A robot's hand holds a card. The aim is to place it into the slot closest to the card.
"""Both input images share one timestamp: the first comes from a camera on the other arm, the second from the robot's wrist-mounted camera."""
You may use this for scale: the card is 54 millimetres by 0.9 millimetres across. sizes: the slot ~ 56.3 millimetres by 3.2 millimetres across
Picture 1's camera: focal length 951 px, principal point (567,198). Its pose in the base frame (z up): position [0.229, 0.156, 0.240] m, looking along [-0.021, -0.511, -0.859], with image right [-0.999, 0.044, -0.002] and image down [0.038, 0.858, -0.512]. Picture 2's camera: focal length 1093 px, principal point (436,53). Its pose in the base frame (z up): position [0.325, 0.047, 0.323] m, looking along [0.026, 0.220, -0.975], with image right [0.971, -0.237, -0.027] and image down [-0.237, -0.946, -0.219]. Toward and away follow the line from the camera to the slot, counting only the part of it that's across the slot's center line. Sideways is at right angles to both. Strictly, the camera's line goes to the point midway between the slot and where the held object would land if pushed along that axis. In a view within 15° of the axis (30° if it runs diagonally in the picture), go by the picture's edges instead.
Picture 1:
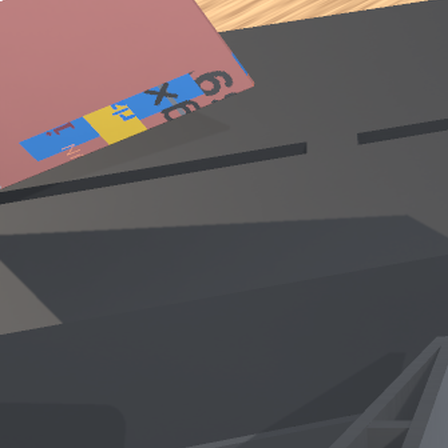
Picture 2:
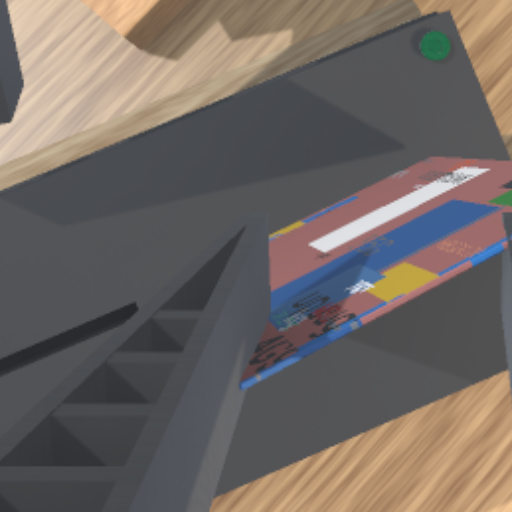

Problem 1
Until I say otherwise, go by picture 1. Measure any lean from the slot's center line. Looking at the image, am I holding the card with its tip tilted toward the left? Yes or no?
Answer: No
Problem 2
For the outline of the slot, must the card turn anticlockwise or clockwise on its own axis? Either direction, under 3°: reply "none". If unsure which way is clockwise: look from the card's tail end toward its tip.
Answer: none
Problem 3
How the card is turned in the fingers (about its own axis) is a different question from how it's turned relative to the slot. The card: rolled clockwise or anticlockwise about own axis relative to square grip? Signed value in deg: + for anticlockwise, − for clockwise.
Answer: +25
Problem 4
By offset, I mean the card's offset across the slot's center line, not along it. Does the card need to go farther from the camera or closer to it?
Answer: Farther from the camera, by 3.7 mm.
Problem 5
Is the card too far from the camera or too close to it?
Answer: Too close to the camera, by 3.7 mm.
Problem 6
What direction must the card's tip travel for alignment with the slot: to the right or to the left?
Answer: right
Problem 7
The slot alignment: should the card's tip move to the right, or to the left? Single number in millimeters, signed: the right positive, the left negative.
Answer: +3.4
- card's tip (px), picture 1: (100,148)
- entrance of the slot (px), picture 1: (140,175)
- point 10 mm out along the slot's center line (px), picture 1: (117,130)
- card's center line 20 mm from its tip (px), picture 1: (10,52)
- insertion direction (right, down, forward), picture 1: [0.05, 0.71, 0.70]
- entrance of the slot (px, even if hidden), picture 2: (311,235)
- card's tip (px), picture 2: (308,218)
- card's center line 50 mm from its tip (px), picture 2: (375,243)
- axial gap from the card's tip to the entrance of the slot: 10.7 mm
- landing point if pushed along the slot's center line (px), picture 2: (310,209)
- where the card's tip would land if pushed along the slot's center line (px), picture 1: (126,195)
